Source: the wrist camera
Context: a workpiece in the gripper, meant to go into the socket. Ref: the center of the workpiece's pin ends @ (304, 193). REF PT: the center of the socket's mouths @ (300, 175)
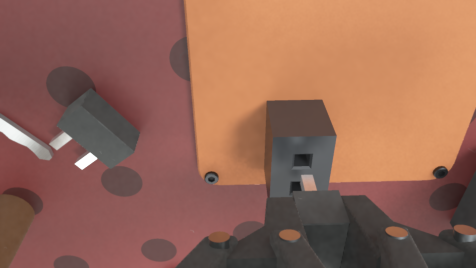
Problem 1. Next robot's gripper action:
It's lined up and straight, so slide it straight in.

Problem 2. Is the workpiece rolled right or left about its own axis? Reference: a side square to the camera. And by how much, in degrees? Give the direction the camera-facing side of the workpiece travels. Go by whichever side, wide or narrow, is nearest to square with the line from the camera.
Right, 15°
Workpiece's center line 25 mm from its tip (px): (319, 255)
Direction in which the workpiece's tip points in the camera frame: [-0.03, -0.56, 0.83]
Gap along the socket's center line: 8.7 mm
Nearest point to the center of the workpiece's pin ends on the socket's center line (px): (304, 192)
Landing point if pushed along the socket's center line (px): (300, 175)
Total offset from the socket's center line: 0.2 mm
